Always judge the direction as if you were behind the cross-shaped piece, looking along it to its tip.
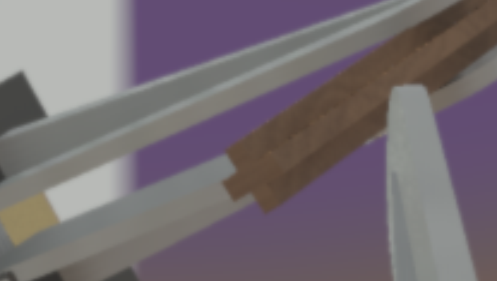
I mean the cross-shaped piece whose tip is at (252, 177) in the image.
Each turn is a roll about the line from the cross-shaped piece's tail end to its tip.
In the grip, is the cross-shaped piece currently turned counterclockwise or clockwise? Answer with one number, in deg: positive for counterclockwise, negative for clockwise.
-6
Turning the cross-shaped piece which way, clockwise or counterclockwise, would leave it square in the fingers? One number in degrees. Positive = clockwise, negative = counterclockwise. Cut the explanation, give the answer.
-6
